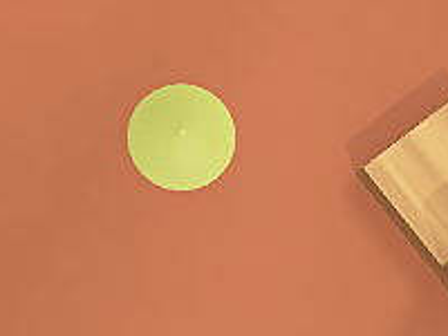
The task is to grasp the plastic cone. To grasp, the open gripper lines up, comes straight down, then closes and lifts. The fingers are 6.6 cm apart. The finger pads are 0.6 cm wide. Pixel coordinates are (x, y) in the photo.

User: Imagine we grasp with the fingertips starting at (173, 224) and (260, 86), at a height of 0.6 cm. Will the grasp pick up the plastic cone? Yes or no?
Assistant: No
